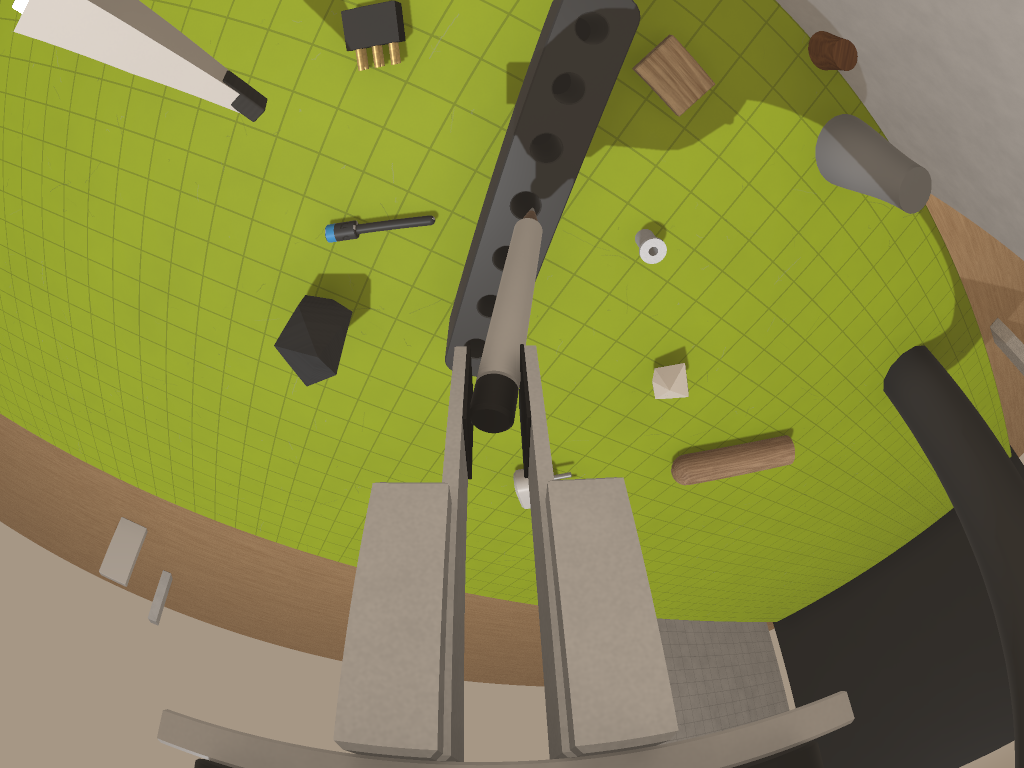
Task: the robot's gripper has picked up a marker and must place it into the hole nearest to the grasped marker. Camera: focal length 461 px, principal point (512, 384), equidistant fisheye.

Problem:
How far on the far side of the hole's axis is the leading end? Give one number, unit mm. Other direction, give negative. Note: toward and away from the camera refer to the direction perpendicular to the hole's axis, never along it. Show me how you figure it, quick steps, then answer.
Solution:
Leading end at (532, 208), hole at (525, 205)
Gap along the axis ≈ 14.2 mm
Pushed straight in, it lands at (530, 198)
Its miss has a component of 6.7 px towards the camera
Scale that way ≈ 2.02 px/mm
Offset = 6.7 / 2.02 = 3.3 mm
Answer: -3.3

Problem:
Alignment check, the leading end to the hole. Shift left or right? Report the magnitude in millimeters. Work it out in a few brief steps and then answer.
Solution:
Leading end at (532, 208), hole at (525, 205)
Gap along the axis ≈ 14.2 mm
Pushed straight in, it lands at (530, 198)
Its miss has a component of 5.9 px right
Scale that way ≈ 2.2 px/mm
Offset = 5.9 / 2.2 = 2.7 mm
Answer: Left, 2.7 mm

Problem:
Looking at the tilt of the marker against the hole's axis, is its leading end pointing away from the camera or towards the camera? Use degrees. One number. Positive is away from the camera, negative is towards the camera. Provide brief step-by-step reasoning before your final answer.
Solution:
Leading end at (532, 208)
50 mm back along its center line: (520, 271)
If it were straight, that would be at (544, 261)
The difference has a component of 6.6 px away from the camera
At about 2.62 px/mm, that's 6.6 / 2.62 = 2.5 mm
Its back end leans asin(2.5 / 50) = 3° that way, so its leading end points towards the camera
Answer: -3

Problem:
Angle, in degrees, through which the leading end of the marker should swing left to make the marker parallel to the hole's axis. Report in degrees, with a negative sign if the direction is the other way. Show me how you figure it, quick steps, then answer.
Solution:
Leading end at (532, 208)
50 mm back along its center line: (520, 271)
If it were straight, that would be at (544, 261)
The difference has a component of 25.8 px left
At about 2.99 px/mm, that's 25.8 / 2.99 = 8.6 mm
Its back end leans asin(8.6 / 50) = 10° that way, so its leading end points right
Answer: 10
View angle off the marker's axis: 26 deg
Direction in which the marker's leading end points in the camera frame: [0.12, -0.73, 0.68]
